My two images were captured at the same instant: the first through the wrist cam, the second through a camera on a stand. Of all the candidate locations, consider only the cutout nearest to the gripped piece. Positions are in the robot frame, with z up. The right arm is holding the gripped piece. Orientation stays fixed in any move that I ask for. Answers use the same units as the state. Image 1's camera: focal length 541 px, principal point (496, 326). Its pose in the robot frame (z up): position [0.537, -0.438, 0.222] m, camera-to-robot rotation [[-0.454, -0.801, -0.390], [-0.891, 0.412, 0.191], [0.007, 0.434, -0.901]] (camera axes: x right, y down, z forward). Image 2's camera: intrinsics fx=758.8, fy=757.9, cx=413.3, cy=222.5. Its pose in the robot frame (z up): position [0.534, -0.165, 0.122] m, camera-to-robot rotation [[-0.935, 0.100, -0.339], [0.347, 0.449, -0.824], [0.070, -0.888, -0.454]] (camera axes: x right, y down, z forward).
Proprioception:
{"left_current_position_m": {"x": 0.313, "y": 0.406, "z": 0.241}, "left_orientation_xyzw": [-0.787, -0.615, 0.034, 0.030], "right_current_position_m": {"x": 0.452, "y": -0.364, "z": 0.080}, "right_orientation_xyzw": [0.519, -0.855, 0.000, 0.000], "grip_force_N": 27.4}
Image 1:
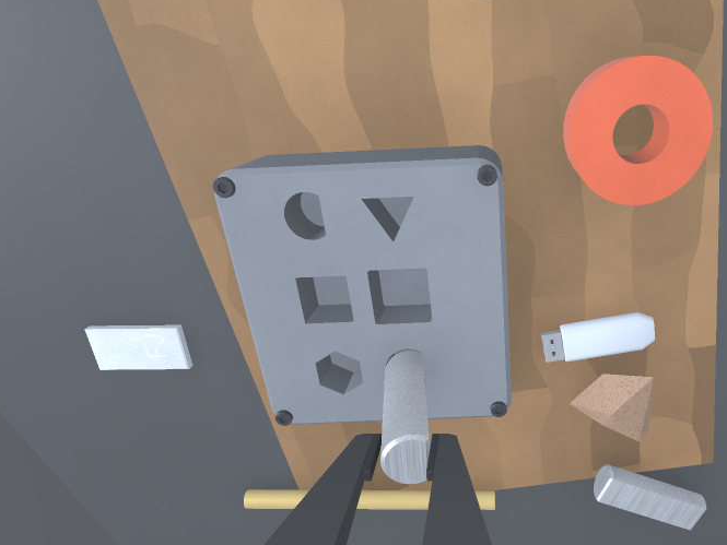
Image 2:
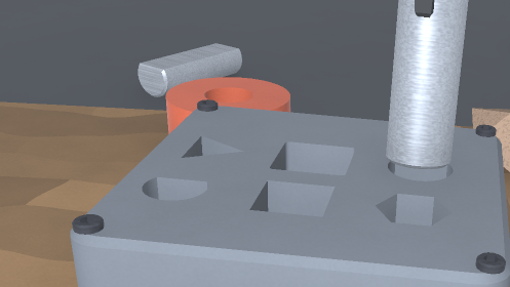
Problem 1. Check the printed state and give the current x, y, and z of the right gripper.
{"x": 0.452, "y": -0.364, "z": 0.080}
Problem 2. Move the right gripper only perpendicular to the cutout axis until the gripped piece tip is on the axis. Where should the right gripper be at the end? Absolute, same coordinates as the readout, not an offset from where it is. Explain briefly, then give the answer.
Now at {"x": 0.452, "y": -0.364, "z": 0.080}
Move by {"x": -0.001, "y": 0.001, "z": 0.000}
x: 0.452 - 0.001 = 0.451
y: -0.364 + 0.001 = -0.363
z: 0.080 + 0.000 = 0.080
=> {"x": 0.451, "y": -0.363, "z": 0.080}
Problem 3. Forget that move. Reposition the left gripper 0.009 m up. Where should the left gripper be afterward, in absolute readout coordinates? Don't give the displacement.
{"x": 0.313, "y": 0.406, "z": 0.250}
